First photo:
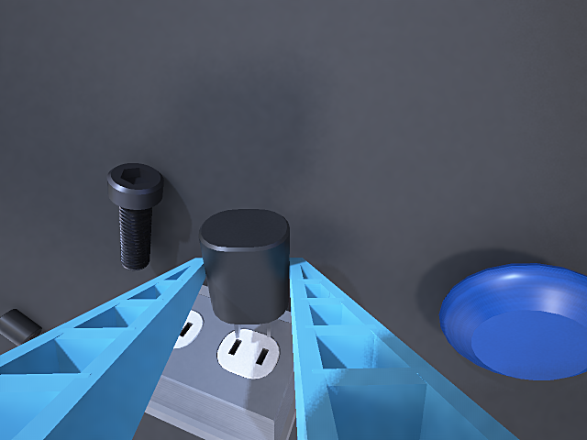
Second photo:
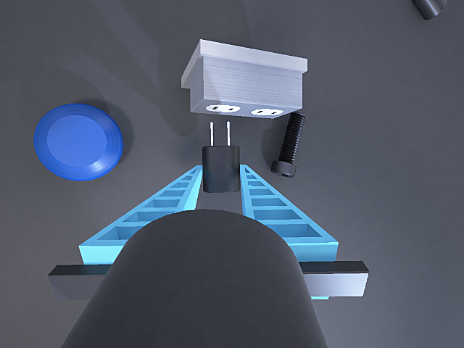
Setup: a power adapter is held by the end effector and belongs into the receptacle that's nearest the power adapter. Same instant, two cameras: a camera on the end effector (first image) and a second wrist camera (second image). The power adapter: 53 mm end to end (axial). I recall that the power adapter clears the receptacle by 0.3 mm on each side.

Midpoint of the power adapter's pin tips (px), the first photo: [253, 331]
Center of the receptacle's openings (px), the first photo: [248, 351]
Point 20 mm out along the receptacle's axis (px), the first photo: [246, 321]
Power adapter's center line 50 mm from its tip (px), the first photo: [245, 235]
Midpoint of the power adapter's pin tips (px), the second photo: [220, 122]
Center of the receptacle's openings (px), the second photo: [223, 108]
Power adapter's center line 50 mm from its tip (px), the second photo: [221, 186]
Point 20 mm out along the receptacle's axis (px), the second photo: [223, 135]
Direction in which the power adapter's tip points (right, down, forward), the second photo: [-0.02, -1.00, -0.03]
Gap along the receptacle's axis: 0.0098 m
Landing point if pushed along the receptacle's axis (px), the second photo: [220, 109]
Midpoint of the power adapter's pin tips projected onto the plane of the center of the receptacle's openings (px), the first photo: [254, 345]
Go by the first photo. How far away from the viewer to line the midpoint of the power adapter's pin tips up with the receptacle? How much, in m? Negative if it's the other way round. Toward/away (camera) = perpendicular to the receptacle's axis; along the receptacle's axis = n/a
-0.0024
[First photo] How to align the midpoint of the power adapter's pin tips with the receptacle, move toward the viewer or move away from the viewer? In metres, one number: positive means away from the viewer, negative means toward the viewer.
-0.0024
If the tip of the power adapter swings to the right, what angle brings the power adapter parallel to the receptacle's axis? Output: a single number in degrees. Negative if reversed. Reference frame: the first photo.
-1
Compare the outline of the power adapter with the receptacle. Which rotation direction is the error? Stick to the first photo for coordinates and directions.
Counterclockwise
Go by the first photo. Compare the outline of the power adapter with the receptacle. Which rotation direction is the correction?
Clockwise
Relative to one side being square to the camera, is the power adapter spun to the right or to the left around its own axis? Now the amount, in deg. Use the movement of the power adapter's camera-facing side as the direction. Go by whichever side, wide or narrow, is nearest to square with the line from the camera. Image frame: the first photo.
Left, 8°
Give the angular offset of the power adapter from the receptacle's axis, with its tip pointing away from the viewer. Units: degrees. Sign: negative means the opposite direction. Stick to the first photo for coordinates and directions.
0
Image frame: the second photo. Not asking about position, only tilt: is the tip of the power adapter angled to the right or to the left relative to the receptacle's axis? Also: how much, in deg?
Left, 1°
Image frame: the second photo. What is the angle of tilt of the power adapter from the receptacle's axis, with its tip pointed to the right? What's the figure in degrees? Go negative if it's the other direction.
-1
